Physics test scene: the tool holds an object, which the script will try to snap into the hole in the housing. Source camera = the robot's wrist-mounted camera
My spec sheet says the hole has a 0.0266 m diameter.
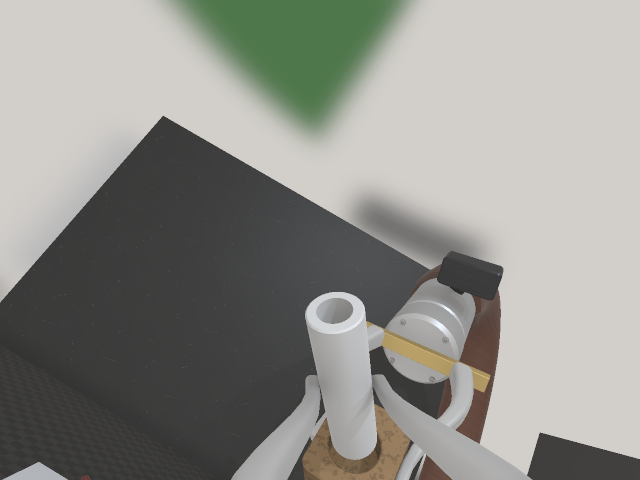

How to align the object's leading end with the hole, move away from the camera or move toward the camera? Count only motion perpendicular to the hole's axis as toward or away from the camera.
away

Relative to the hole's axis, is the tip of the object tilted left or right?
right

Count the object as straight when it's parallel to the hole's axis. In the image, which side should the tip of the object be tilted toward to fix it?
Left

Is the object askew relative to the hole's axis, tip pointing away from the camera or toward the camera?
toward

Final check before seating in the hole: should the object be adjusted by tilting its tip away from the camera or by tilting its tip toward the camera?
It should be adjusted by tilting its tip 5° away from the camera.
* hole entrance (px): (354, 443)
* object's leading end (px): (354, 436)
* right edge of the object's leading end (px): (377, 438)
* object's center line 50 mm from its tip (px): (343, 369)
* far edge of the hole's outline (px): (356, 418)
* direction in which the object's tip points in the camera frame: [0.15, 0.83, 0.53]
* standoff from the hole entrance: 10.1 mm
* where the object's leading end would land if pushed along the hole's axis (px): (353, 445)
